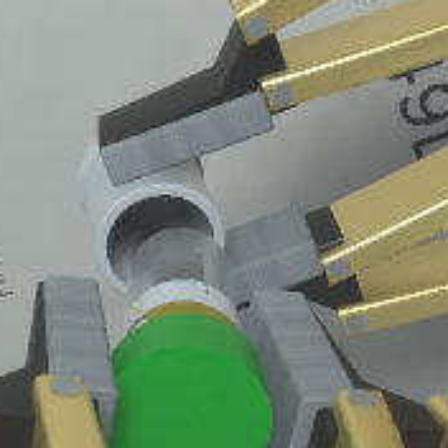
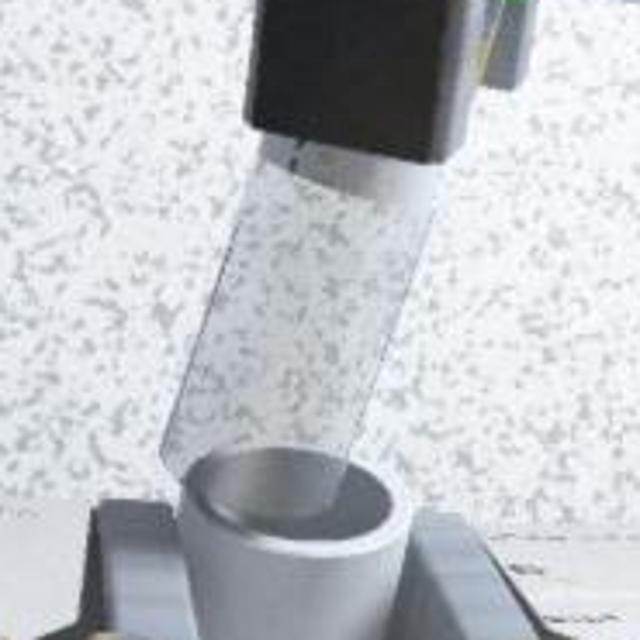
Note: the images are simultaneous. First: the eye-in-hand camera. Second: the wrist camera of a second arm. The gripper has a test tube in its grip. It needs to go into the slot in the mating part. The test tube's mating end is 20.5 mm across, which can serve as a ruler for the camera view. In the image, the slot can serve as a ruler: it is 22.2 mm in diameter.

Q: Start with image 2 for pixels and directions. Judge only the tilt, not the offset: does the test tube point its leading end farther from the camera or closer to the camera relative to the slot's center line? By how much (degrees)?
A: 6 deg closer
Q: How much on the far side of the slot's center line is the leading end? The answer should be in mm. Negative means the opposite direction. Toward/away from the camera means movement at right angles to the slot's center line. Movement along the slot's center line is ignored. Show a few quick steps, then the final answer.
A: Image 2: leading end at [242, 481], slot at [298, 492]
Image 1: leading end at [179, 274], slot at [160, 245]
Let g be the gap along the axis, d the offset away from image 2's camera, and s the offset to the right in image 2
s ≈ -6.4 mm
In image 2 it looks 0.3 mm out along the axis: 0.88 g + 0.48 d + 0.01 s = 0.3
In image 1 it looks 1.7 mm across the axis (right is positive): -0.99 d + 0.16 s = 1.7
Solving: g = 1.9 mm, d = -2.8 mm
=> -2.8
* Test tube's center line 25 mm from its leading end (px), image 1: [180, 313]
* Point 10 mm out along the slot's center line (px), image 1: [167, 265]
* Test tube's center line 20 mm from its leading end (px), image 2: [299, 322]
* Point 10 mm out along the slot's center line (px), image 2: [311, 416]
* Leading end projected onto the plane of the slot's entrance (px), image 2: [240, 496]
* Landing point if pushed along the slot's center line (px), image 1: [177, 270]
